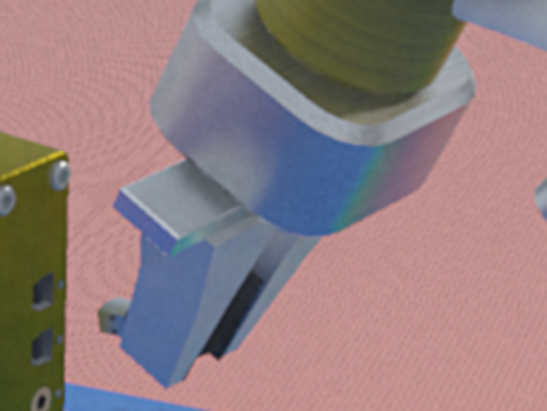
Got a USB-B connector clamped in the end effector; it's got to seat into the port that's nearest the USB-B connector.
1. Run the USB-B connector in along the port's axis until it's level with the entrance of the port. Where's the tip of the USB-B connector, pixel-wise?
[42, 293]
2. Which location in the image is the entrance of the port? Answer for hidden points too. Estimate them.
[42, 292]
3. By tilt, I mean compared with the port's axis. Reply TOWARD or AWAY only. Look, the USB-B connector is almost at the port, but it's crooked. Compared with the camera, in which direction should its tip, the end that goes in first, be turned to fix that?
TOWARD
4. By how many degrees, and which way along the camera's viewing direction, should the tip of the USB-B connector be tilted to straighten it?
13° toward the camera
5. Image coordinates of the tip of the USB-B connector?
[108, 316]
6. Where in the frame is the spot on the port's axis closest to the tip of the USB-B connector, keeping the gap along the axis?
[108, 316]
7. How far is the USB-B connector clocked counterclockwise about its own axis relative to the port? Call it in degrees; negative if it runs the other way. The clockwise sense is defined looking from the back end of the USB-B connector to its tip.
0
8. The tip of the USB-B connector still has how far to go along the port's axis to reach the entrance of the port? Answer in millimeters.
20.4 mm
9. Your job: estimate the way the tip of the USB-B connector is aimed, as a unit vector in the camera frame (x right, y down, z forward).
[-0.64, -0.05, 0.77]
